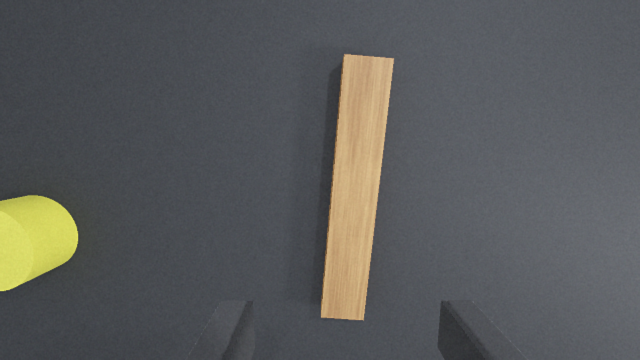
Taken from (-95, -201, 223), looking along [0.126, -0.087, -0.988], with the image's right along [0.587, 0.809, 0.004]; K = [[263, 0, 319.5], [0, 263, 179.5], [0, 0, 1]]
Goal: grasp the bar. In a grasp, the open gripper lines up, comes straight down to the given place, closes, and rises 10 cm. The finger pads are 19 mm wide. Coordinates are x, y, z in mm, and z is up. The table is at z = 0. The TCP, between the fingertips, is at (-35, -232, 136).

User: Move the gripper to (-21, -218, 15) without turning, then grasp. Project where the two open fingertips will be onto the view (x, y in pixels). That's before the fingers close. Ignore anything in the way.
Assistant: (313, 224) and (395, 224)

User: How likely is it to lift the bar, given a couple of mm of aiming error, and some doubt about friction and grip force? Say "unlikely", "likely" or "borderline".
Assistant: borderline
